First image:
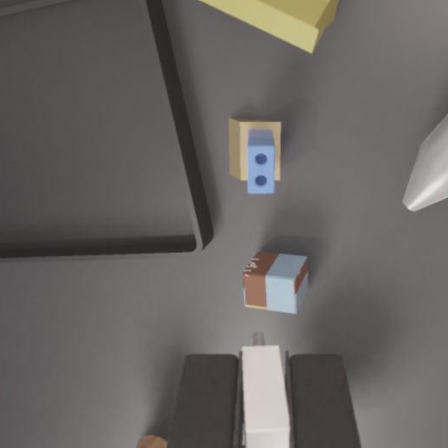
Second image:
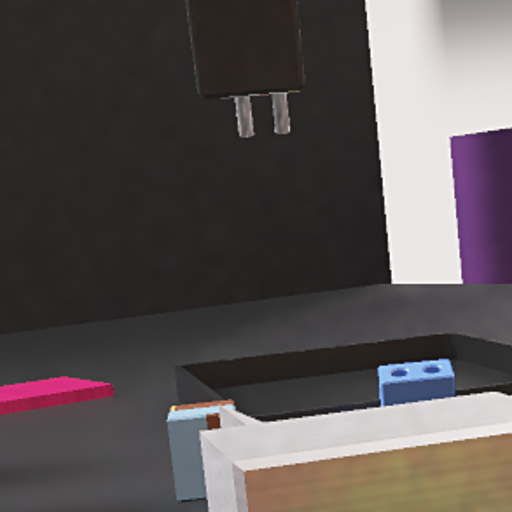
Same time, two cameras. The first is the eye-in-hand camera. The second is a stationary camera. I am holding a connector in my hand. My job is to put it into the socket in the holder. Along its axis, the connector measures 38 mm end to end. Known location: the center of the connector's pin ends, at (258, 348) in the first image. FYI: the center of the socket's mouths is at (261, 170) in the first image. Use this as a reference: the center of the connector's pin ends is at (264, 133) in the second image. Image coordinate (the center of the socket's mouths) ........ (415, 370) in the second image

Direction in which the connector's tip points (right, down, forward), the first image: [-0.06, -0.38, 0.92]
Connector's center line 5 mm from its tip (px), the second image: (262, 111)
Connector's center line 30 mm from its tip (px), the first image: (265, 433)
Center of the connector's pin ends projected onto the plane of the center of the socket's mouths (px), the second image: (292, 379)

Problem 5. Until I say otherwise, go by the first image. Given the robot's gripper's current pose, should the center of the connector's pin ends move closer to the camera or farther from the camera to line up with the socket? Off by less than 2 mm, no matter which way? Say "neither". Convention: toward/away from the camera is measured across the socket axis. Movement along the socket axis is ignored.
Closer

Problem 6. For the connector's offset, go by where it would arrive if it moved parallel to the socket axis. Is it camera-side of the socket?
No.
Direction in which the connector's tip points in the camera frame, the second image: [0.06, 0.86, 0.51]
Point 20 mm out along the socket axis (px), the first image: (262, 190)
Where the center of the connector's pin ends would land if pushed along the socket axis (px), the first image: (256, 246)
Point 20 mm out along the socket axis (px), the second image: (410, 294)

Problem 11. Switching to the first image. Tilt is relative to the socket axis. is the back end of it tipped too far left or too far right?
right

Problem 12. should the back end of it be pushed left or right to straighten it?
left

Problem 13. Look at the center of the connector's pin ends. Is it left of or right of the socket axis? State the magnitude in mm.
Left, 2.7 mm

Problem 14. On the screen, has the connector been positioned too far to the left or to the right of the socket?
It has been positioned too far to the left.
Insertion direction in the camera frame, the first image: [-0.02, -0.38, 0.93]

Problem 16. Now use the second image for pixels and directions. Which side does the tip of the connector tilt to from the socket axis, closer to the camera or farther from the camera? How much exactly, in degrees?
Farther, 2.4°

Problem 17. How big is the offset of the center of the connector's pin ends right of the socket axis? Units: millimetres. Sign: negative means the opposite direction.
-29.9

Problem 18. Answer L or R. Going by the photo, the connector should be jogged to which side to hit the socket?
R
